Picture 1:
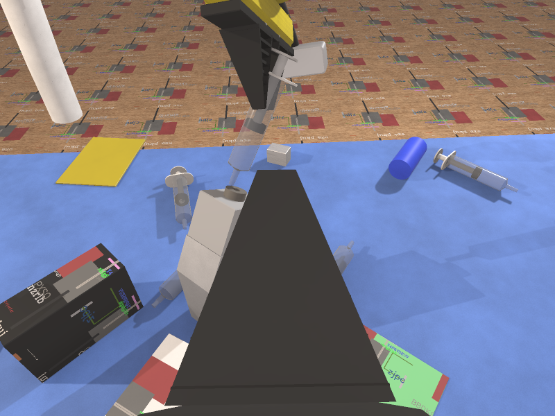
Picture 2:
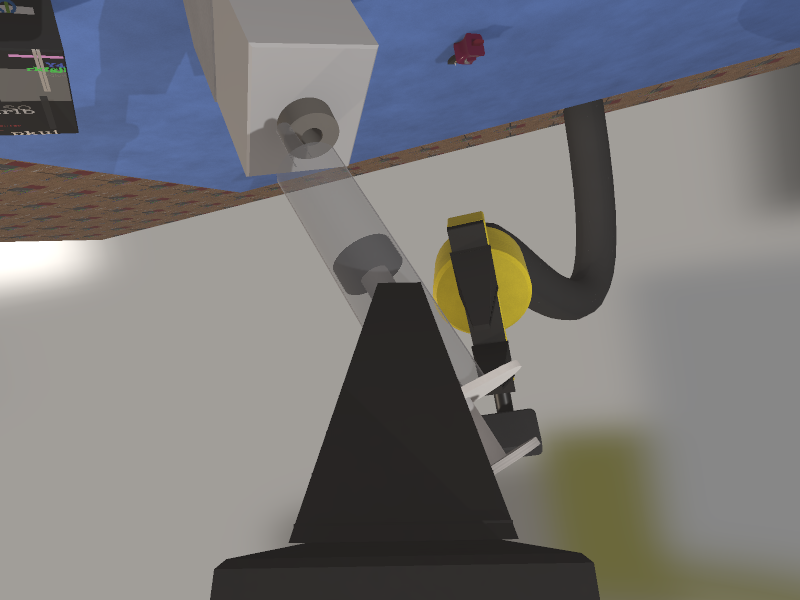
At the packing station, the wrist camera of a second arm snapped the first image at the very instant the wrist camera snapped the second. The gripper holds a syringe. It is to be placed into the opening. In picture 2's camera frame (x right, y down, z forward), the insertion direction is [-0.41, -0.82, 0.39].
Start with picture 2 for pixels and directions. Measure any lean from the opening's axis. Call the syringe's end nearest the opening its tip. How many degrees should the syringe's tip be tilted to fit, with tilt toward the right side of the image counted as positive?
6°

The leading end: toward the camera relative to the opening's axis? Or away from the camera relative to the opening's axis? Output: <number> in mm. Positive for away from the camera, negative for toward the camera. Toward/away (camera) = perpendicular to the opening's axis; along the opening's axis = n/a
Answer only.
-7.7

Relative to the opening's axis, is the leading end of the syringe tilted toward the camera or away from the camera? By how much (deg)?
Toward, 2°
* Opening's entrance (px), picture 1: (236, 189)
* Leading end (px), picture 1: (231, 184)
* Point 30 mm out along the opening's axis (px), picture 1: (247, 152)
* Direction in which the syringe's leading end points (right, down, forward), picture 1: [-0.40, 0.86, 0.32]
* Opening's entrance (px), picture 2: (312, 137)
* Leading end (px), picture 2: (282, 128)
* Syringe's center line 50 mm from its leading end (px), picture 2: (368, 266)
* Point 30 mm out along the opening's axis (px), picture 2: (349, 214)
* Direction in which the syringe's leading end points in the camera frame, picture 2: [-0.50, -0.79, 0.35]
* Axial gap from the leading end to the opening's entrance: 0.4 mm
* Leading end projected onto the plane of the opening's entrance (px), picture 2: (282, 127)
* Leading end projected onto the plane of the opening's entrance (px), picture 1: (231, 184)
